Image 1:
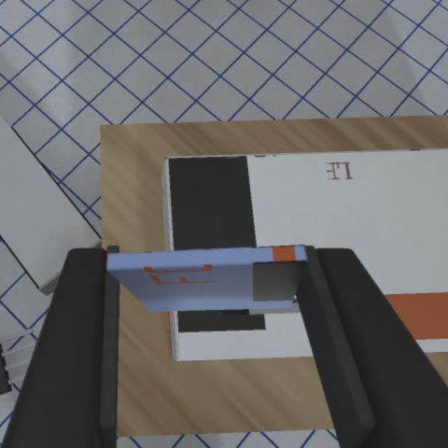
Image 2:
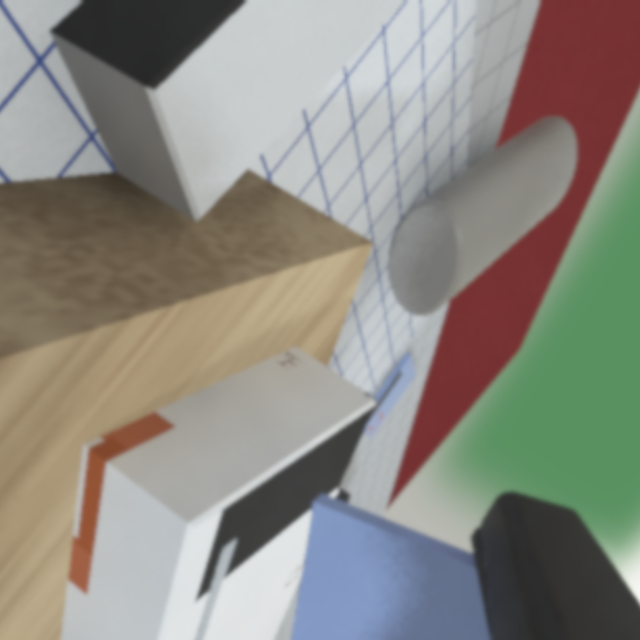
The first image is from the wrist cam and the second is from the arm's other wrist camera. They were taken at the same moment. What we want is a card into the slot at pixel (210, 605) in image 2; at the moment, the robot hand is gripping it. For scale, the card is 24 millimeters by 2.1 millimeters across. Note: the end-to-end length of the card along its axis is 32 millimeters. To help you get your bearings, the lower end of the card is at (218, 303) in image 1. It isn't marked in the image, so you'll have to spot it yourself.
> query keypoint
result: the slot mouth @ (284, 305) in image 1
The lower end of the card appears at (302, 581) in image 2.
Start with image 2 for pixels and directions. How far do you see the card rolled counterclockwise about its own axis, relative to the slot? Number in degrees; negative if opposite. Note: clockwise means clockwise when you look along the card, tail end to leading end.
-1.9
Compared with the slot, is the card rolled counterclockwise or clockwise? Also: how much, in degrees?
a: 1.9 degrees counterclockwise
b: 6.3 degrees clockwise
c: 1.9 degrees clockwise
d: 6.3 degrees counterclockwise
c
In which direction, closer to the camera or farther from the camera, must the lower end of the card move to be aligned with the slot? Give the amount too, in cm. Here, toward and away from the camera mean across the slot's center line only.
1.13 cm farther
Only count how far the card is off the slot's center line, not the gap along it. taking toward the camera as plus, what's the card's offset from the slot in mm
+11.3 mm
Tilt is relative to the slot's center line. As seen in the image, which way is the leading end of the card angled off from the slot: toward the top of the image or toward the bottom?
bottom
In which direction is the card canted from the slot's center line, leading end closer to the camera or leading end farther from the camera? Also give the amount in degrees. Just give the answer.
5.7 degrees farther
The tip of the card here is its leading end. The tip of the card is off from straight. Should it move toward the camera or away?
toward
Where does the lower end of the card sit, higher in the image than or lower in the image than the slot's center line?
higher
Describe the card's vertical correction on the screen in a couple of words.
Move it down
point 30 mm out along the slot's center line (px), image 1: (343, 288)
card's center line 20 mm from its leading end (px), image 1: (210, 278)
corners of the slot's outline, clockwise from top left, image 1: (220, 300), (347, 296), (349, 311), (221, 315)
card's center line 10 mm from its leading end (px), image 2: (380, 616)
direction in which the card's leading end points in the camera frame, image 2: [-0.90, -0.36, 0.27]
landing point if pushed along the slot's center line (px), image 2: (234, 530)
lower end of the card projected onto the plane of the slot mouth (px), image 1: (209, 308)
